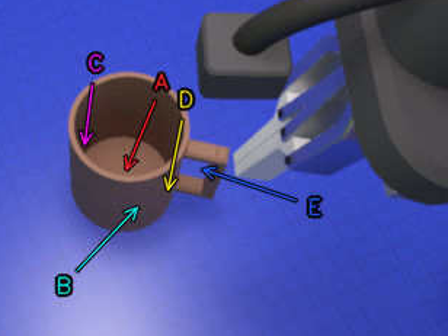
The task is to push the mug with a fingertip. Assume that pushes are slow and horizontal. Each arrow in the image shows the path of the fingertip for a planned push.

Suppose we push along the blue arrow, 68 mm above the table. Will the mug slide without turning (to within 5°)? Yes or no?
Yes

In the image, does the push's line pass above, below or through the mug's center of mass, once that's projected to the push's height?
Through it

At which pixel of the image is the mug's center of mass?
[133, 161]

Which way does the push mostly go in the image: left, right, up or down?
left

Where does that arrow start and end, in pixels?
From [295, 200] to [203, 169]
